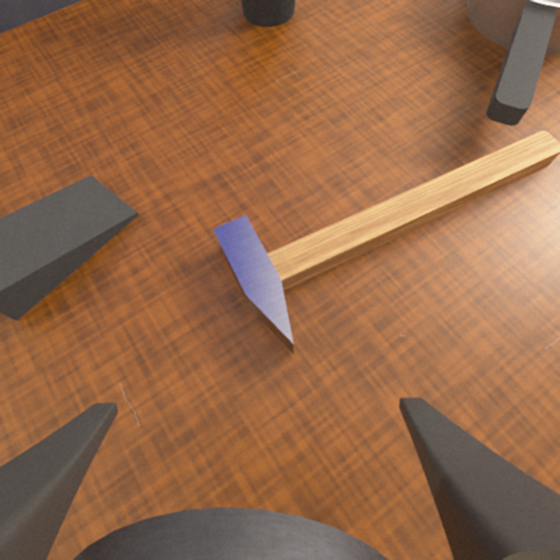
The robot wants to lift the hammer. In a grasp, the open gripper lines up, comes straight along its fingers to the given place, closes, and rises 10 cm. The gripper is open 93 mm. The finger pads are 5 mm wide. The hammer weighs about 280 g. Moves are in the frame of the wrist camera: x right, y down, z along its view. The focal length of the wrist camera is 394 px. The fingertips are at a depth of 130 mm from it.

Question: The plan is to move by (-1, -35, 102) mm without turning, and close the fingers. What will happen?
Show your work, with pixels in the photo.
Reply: Open fingertips: (186, 291) and (344, 288)
Their height above the table: 8 mm
Way in: clear.
The fingers overlap it by 21 mm from their tips.
Width at the pads: 26 mm
Once gripped, the pads press on it about 10° from head-on.
Weight: about 280 g
Center of mass: (280, 264)
The pads can hold that.
Answer: It's held firmly, and lifts cleanly.

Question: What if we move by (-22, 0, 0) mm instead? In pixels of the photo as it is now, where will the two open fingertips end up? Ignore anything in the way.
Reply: (51, 407) and (332, 403)

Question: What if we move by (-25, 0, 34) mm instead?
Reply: (91, 381) and (314, 377)
